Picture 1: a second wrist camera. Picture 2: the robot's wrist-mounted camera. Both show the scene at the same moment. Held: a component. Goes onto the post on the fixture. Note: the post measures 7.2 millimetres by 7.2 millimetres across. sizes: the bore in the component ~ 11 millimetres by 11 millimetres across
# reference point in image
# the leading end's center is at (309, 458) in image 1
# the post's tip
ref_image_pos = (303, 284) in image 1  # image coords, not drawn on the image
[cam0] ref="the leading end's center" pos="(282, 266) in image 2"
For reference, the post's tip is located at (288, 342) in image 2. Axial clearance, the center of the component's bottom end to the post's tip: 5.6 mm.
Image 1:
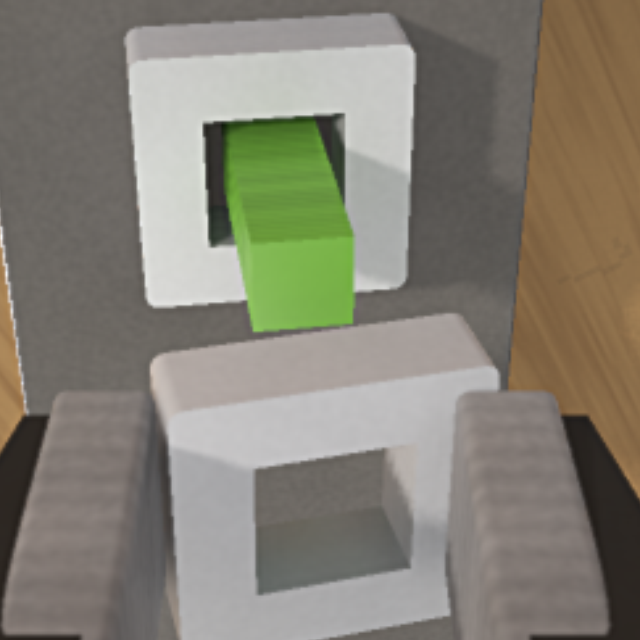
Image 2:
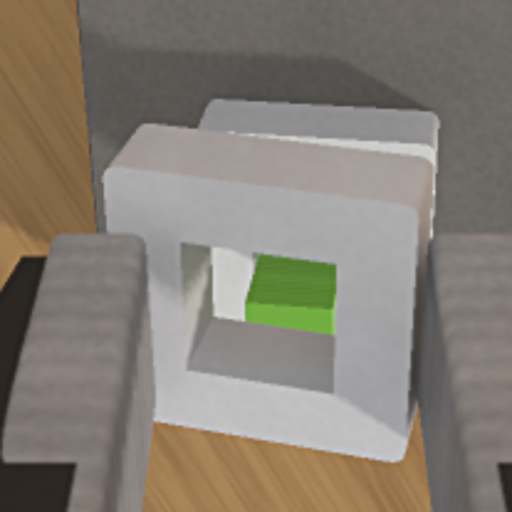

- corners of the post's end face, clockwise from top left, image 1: (250, 244), (354, 236), (353, 323), (253, 332)
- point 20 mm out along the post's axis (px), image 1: (351, 465)
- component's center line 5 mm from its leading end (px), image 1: (328, 502)
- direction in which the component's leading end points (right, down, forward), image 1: [-0.25, -0.53, 0.81]
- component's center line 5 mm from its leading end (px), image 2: (265, 304)
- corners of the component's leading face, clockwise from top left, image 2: (137, 119), (436, 156), (420, 404), (151, 361)
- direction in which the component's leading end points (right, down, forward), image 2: [0.25, -0.48, 0.84]
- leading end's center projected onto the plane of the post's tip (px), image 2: (293, 227)
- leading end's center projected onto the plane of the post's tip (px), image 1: (299, 411)
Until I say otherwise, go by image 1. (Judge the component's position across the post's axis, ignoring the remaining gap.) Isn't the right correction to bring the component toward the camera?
Yes
